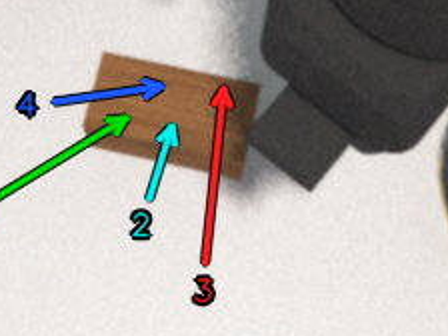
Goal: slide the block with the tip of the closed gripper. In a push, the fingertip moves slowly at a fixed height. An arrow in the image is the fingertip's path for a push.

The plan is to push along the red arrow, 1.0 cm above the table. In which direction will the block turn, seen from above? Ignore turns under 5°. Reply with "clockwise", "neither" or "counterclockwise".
counterclockwise
